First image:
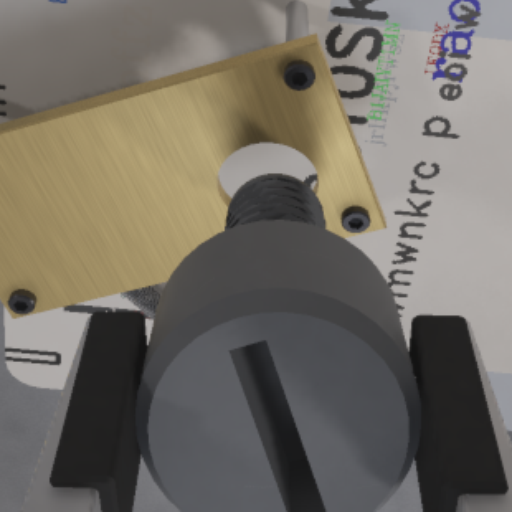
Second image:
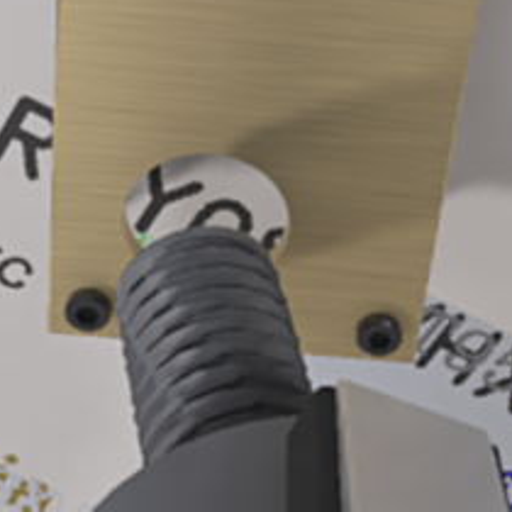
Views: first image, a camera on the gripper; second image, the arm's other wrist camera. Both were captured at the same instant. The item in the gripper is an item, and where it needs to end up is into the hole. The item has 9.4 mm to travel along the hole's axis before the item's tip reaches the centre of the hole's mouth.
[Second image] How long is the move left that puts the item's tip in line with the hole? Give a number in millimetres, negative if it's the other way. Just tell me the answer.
-1
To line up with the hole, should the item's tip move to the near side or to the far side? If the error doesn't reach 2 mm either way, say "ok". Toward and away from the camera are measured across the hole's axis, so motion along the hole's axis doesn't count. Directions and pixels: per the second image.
ok
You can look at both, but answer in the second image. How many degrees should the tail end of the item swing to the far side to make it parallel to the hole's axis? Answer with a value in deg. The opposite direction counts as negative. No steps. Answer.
-5.7
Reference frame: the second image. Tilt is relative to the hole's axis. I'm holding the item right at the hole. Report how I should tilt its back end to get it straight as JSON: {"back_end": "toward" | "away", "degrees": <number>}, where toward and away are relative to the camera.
{"back_end": "toward", "degrees": 5.7}
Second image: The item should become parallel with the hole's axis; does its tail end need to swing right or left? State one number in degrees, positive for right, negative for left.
-14.4
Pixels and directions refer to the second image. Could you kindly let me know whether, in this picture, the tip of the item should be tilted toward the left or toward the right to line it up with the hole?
The tip should be tilted toward the right.
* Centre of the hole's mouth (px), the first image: x=267, y=183
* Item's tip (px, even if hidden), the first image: x=275, y=217
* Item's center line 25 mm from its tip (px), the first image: x=276, y=295
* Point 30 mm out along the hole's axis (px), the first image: x=265, y=306
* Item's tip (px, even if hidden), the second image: x=195, y=282
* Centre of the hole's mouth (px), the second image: x=205, y=224
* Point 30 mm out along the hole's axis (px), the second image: x=188, y=401
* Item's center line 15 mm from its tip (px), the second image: x=219, y=382
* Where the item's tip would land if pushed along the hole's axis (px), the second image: x=200, y=233
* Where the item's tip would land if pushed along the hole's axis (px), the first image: x=275, y=184
